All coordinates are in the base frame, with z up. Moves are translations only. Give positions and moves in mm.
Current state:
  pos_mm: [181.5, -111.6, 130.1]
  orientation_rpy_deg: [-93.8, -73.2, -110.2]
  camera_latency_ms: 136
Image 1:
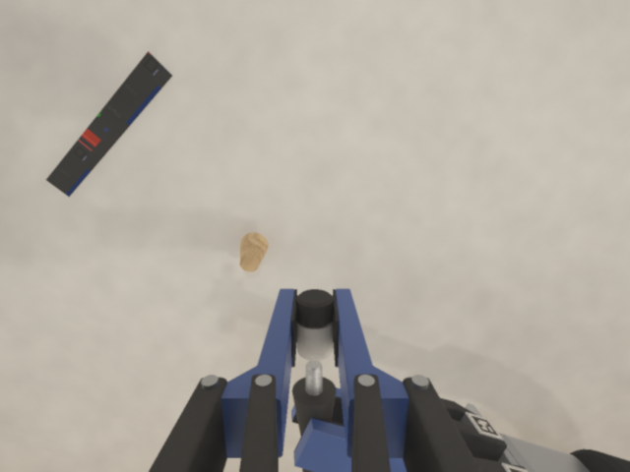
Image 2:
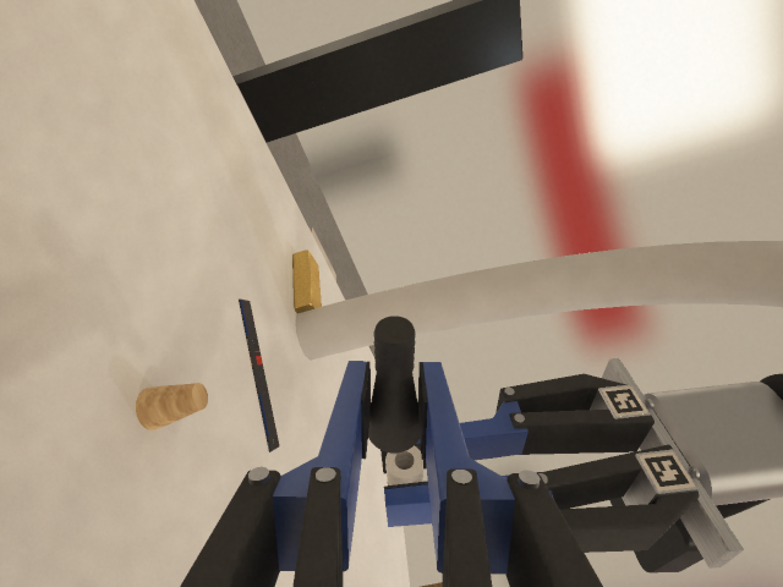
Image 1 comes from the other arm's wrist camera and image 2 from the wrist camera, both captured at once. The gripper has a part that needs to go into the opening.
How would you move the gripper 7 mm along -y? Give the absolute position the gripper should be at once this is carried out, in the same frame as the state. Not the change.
[181.5, -118.6, 130.1]
